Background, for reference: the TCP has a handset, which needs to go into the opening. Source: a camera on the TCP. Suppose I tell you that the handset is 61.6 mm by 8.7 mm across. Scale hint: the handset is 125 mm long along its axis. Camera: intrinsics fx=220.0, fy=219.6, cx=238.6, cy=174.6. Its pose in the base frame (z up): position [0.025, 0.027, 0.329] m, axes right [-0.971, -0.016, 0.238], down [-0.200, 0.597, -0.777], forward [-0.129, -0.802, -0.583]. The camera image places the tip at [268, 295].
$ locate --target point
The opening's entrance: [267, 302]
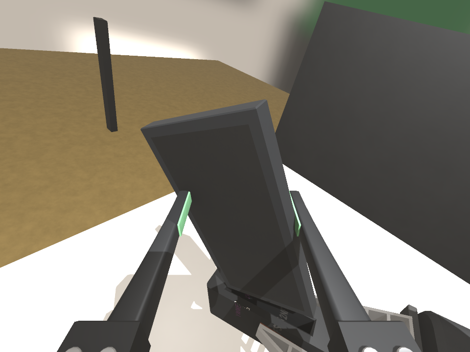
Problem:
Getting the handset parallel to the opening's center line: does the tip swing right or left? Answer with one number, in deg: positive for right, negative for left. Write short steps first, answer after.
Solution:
Tip at [268, 295]
50 mm back along its center line: [246, 244]
If it were straight, that would be at [274, 243]
The difference has a component of 27.2 px left
At about 1.82 px/mm, that's 27.2 / 1.82 = 14.9 mm
Its back end leans asin(14.9 / 50) = 17° that way, so its tip points right
Answer: -17
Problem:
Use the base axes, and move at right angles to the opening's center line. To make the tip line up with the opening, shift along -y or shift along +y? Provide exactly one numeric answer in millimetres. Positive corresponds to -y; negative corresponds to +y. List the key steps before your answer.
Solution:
Move right ≈ -0.1 mm, along [-0.95, 0.21, 0.25]
Move to the far side ≈ -0.2 mm, along [-0.22, -0.97, -0.04]
y: -0.1 × 0.21 + -0.2 × -0.97 = 0.2 mm
Answer: -0.2
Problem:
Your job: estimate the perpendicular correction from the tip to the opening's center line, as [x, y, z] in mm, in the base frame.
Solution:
[0.1, 0.1, 0.0]
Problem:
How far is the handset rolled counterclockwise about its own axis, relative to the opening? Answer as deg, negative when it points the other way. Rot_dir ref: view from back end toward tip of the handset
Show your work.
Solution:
Across its tip, its midline runs from [231, 282] to [314, 311]
Matched to the opening, that would run from [231, 282] to [314, 310]
So it's rolled about 0°
Answer: 0
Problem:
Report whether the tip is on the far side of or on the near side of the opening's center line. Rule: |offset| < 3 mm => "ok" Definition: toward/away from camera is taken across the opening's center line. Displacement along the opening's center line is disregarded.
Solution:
ok
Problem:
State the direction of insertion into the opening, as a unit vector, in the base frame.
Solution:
[-0.24, 0.10, -0.97]
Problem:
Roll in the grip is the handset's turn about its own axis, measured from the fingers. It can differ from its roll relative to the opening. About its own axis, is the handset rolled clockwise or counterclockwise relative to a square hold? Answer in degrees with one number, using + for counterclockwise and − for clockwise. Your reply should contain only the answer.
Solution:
-29
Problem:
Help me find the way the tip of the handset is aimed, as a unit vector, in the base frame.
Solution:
[-0.52, 0.11, -0.85]
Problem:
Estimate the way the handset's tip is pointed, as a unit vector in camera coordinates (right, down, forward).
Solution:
[0.30, 0.83, 0.47]
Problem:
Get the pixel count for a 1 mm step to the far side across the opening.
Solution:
1.4
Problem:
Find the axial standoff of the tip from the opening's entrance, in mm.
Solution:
9.0
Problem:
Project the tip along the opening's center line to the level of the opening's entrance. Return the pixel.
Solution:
[267, 302]
